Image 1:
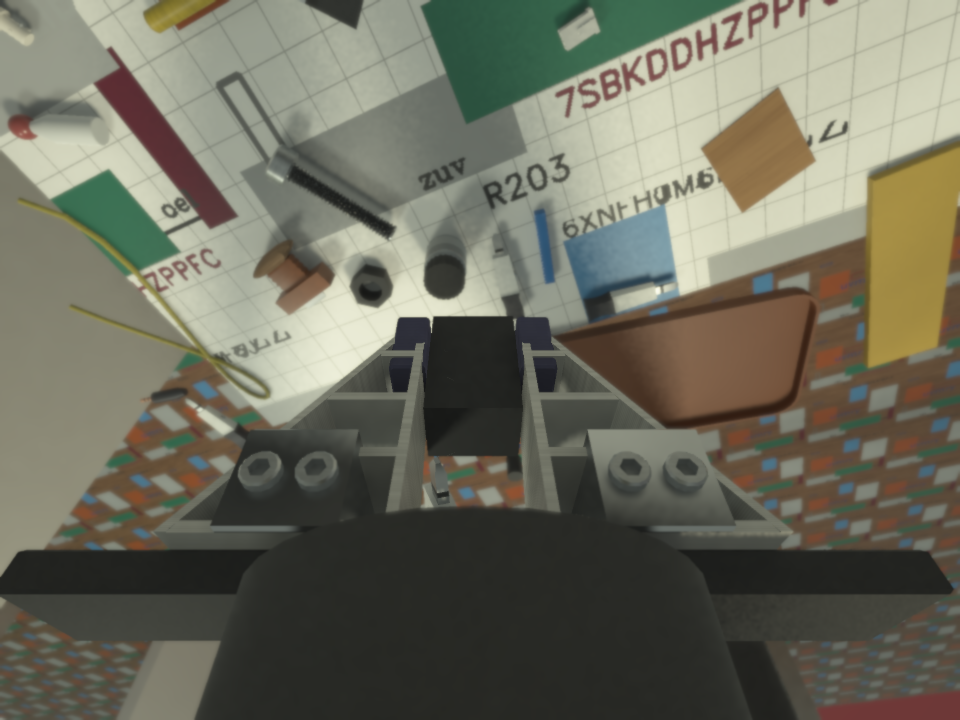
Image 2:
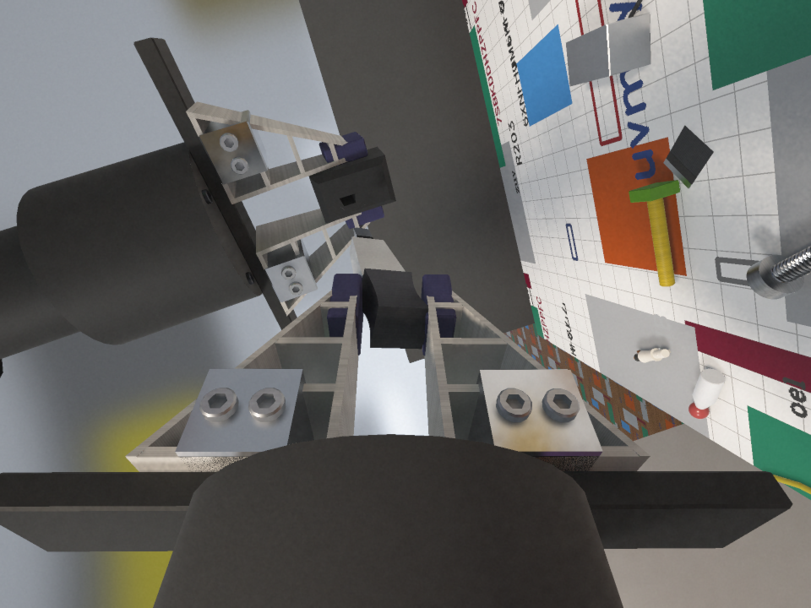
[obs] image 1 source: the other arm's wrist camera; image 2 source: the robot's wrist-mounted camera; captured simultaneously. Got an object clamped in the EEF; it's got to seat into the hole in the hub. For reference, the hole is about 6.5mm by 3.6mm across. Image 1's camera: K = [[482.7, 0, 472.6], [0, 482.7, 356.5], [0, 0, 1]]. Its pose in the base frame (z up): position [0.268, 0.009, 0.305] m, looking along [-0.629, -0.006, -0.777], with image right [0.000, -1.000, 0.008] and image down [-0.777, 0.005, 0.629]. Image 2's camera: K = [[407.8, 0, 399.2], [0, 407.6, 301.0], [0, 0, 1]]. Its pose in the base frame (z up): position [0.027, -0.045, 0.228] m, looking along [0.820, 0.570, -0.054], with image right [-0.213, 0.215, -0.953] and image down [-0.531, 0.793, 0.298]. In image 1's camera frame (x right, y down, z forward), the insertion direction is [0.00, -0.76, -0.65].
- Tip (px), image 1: (436, 460)
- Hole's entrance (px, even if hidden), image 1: (463, 423)
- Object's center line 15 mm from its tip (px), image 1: (440, 494)
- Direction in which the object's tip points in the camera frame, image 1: [-0.02, -0.76, -0.65]
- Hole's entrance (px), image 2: (348, 200)
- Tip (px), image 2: (359, 229)
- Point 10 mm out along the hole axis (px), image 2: (352, 208)
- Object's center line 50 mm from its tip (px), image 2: (387, 295)
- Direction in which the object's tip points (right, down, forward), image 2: [-0.24, -0.51, 0.83]
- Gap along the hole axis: 14.2 mm
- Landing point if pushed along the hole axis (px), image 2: (353, 216)
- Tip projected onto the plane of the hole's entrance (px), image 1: (433, 422)
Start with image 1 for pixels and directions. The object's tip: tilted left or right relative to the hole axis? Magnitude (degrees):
Left, 1 degree
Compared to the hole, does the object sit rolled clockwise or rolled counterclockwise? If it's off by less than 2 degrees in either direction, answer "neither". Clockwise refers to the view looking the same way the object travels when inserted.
Clockwise
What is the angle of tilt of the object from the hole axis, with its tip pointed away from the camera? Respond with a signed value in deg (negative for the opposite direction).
0
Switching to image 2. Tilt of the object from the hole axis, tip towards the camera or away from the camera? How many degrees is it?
Away, 1 degree
